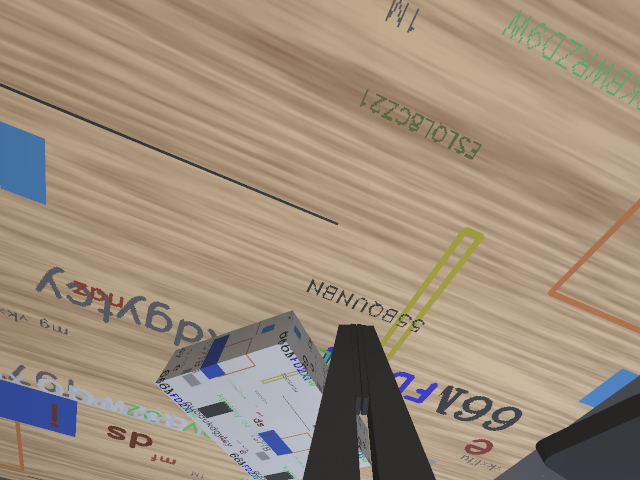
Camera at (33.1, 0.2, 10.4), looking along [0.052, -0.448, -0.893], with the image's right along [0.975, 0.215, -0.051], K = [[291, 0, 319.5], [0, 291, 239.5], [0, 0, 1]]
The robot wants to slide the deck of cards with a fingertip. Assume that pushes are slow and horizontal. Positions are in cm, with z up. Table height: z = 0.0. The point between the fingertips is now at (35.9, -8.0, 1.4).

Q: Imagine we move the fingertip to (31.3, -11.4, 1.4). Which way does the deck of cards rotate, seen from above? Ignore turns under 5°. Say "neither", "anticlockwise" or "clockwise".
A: anticlockwise

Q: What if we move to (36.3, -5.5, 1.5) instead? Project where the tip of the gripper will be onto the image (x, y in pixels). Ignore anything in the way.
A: (385, 284)

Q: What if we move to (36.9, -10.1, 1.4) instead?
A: (364, 371)
